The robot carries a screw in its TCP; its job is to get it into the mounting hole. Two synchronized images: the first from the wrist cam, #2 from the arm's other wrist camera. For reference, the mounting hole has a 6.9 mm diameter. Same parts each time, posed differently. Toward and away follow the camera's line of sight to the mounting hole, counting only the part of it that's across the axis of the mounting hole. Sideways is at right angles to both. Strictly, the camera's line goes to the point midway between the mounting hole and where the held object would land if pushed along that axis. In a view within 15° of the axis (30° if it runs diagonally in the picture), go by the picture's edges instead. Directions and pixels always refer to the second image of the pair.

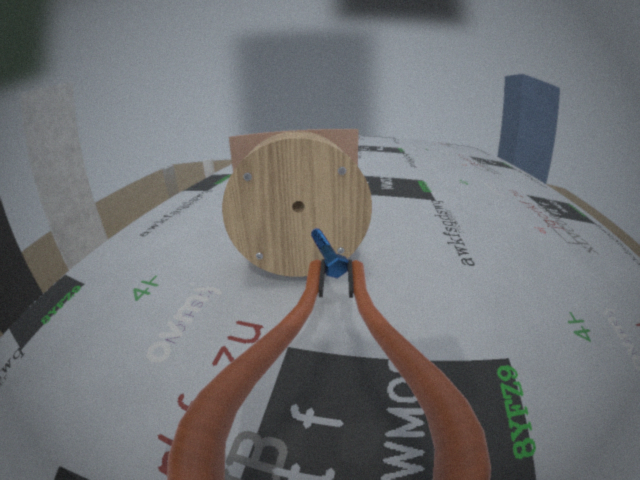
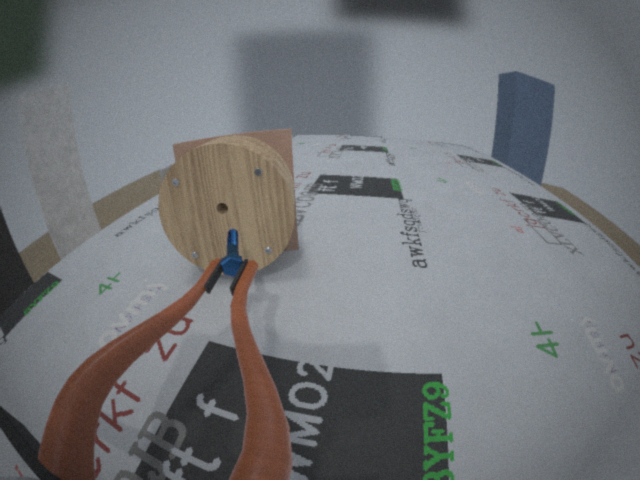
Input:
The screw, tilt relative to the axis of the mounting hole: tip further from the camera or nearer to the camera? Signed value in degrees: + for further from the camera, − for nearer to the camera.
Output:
7

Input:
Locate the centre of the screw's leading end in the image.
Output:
(232, 233)

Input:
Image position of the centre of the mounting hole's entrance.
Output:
(222, 208)

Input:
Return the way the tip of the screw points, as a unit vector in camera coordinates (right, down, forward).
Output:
[-0.29, -0.47, 0.83]

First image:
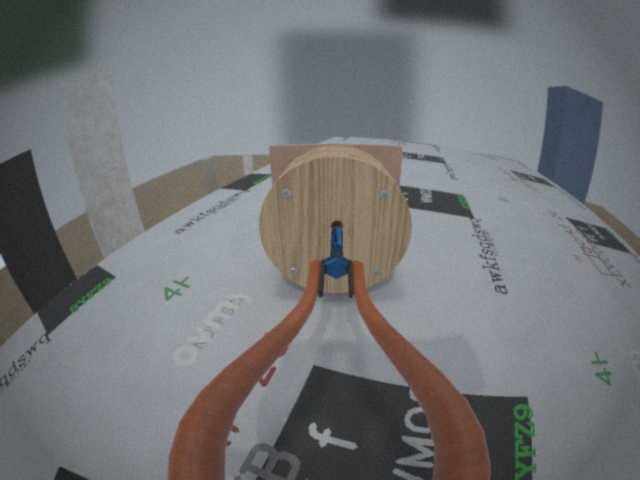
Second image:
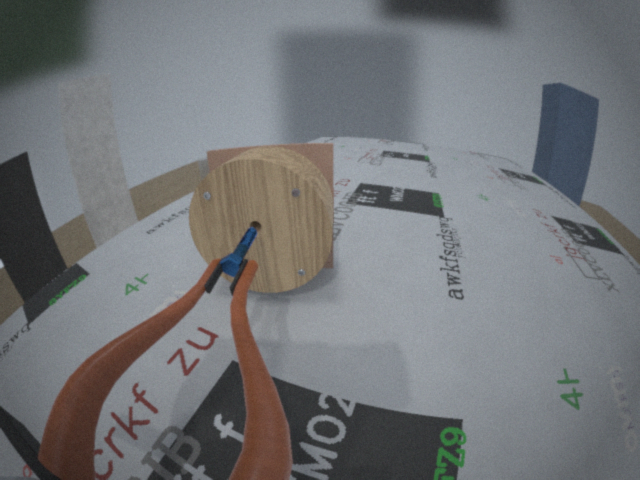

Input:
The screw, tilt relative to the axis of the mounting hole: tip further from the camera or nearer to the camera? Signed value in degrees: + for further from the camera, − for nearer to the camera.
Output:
0

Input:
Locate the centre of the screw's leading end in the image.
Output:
(252, 232)

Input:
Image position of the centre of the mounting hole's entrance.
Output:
(255, 226)

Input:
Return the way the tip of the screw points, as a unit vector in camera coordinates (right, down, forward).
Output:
[0.06, -0.50, 0.86]

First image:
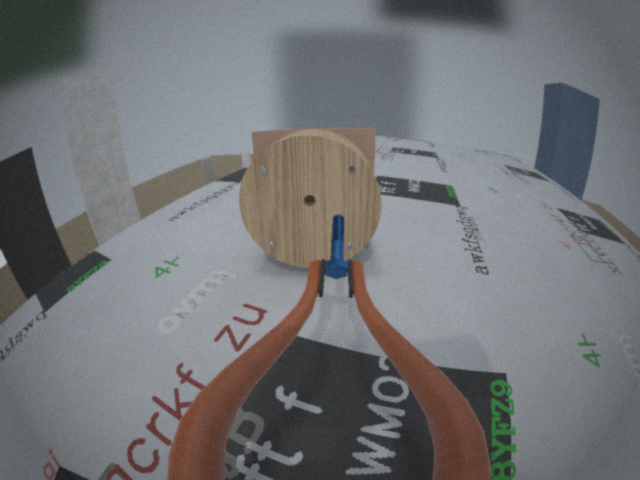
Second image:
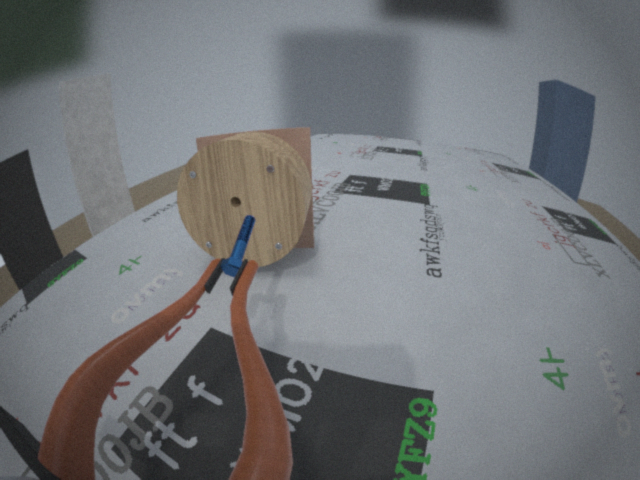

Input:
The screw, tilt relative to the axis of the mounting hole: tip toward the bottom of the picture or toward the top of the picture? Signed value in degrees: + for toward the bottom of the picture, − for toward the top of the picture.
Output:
-18

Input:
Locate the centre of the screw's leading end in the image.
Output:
(250, 218)

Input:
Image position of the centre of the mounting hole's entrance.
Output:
(235, 202)

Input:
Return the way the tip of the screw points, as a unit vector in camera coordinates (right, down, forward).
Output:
[0.08, -0.75, 0.66]
